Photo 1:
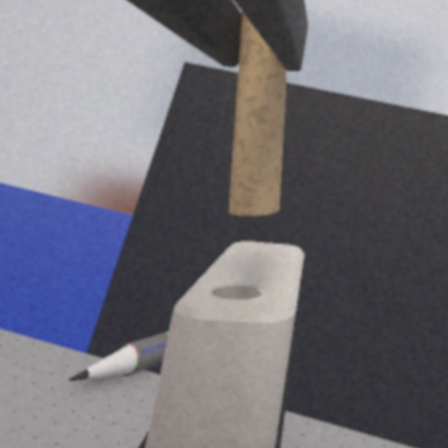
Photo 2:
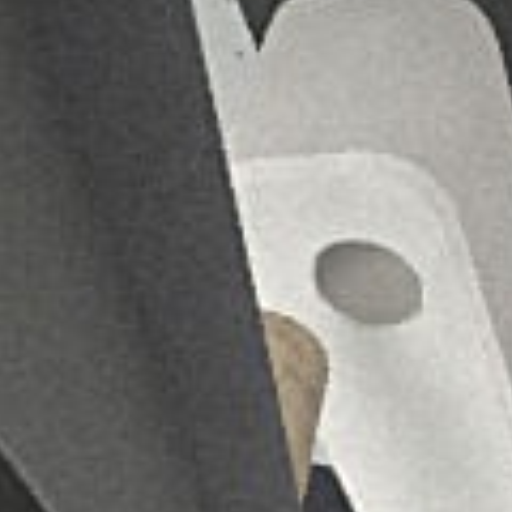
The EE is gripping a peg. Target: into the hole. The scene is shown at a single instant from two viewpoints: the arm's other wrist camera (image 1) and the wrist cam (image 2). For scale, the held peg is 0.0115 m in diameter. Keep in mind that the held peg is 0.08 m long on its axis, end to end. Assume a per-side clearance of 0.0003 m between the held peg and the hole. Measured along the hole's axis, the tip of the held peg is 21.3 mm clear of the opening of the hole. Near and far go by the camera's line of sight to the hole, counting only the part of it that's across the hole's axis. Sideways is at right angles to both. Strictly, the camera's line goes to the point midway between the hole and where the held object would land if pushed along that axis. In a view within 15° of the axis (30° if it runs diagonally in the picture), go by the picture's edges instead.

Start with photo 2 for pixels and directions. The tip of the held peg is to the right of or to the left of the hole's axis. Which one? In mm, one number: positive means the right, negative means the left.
-7.2

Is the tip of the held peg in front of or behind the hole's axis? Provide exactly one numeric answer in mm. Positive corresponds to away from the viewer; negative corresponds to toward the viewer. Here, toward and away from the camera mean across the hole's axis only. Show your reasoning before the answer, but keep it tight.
Photo 2: tip at [269, 359], hole at [367, 287]
Photo 1: tip at [254, 210], hole at [237, 291]
Let g be the gap along the axis, d the offset away from photo 2's camera, and s the offset to the right in photo 2
s ≈ -7.2 mm
In photo 2 it looks 9.3 mm out along the axis: 0.71 g + 0.7 d + 0.02 s = 9.3
In photo 1 it looks 17.4 mm out along the axis: 0.96 g + 0.22 d + 0.18 s = 17.4
Solving: g = 21.3 mm, d = -8.2 mm
So: -8.2

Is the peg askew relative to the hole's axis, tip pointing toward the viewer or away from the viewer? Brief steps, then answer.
If it were straight, the peg would be seen about 49° from end-on
It's seen about 42° from end-on
Its back end leans 49 - 42 = 7° toward the viewer, so its tip points away from the viewer
So: away
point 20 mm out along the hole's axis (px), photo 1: [251, 209]
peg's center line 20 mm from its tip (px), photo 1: [259, 126]
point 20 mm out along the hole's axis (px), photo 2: [329, 426]
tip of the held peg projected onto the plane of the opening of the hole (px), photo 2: [316, 207]
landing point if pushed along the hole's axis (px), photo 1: [237, 306]

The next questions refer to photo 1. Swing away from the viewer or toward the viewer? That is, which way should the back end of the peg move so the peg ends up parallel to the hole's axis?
away

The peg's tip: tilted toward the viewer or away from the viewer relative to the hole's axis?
away
